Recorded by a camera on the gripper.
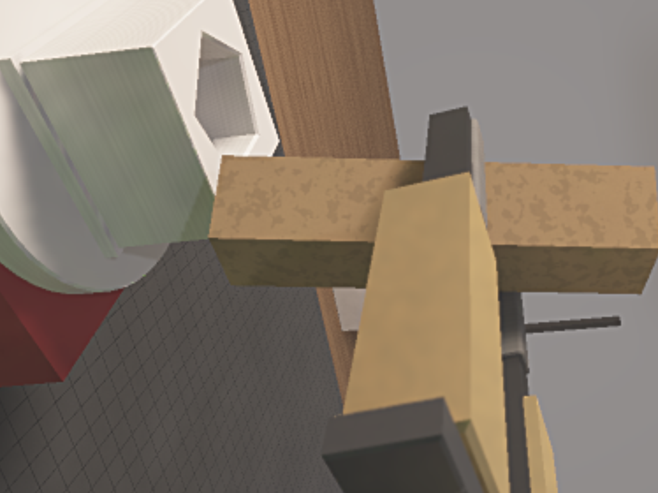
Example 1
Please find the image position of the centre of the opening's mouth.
(228,103)
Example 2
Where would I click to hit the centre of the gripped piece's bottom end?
(233,215)
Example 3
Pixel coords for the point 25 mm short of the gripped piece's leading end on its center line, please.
(322,217)
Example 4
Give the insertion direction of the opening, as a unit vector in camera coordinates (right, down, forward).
[-0.99, 0.10, 0.08]
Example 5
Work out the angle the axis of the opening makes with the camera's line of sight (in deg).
66°
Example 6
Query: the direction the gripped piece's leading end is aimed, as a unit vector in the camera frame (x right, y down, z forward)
[-1.00, -0.03, -0.03]
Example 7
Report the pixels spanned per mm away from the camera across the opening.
1.4
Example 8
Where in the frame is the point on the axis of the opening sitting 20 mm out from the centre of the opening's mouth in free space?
(290,96)
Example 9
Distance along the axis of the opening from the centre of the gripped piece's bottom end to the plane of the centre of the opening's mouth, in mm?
8 mm
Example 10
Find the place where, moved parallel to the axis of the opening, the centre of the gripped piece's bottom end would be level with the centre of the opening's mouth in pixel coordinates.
(207,218)
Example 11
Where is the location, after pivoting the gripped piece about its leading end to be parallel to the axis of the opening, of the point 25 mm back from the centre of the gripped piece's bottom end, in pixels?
(320,207)
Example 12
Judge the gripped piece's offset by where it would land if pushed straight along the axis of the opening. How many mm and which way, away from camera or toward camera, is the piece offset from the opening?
25 mm toward the camera.
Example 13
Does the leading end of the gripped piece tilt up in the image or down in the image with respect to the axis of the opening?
Up
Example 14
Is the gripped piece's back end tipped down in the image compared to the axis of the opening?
Yes
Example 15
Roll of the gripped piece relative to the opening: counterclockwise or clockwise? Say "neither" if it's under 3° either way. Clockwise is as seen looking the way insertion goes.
neither
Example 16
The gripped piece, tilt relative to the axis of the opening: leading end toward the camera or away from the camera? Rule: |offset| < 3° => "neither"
Toward
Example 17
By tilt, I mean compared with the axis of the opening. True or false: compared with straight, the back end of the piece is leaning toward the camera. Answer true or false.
false
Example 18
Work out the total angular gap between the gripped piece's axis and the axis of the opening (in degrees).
9°
